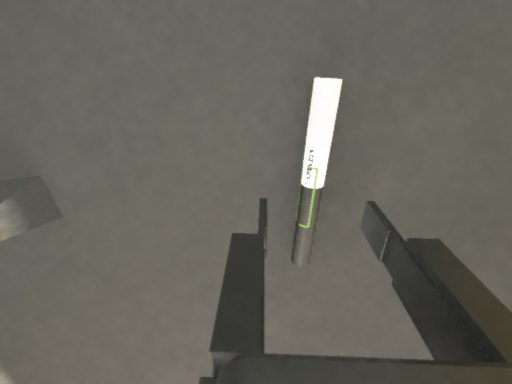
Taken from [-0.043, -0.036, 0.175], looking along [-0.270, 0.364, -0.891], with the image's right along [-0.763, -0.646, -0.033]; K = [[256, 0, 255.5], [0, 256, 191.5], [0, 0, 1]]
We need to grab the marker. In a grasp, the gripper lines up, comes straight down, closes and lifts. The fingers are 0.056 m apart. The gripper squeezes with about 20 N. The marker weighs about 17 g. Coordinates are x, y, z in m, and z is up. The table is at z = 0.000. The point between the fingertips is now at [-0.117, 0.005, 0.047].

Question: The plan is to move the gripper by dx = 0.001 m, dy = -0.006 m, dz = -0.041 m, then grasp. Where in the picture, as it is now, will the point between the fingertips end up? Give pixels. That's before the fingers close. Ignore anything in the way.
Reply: [310, 178]

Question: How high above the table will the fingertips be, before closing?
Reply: 0.006 m

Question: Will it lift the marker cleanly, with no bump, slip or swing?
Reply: Yes.

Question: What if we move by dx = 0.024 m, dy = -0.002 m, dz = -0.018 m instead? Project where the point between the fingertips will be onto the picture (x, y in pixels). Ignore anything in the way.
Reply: [284, 174]
